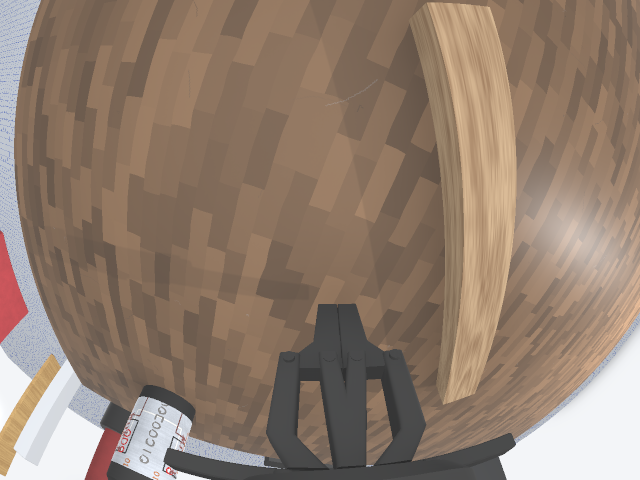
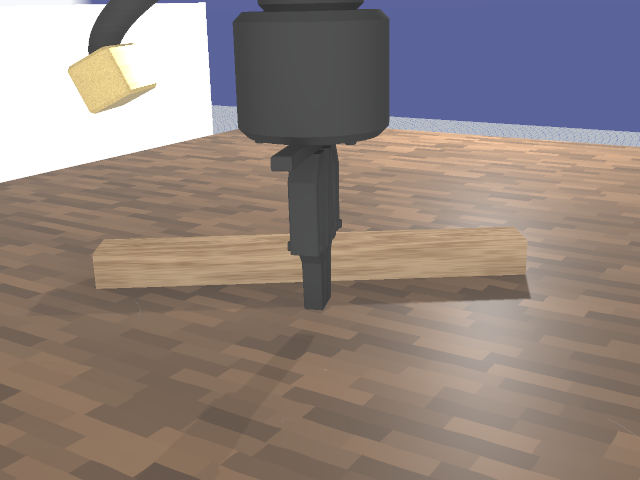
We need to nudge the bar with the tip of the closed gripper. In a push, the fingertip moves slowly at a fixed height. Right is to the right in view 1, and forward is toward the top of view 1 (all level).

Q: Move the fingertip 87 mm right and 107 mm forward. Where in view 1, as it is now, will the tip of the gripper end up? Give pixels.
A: (531, 102)

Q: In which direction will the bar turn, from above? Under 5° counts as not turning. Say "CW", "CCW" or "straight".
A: CW

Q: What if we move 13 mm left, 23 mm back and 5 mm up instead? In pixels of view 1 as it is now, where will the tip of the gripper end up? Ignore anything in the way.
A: (311, 349)

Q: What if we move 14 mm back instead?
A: (335, 330)
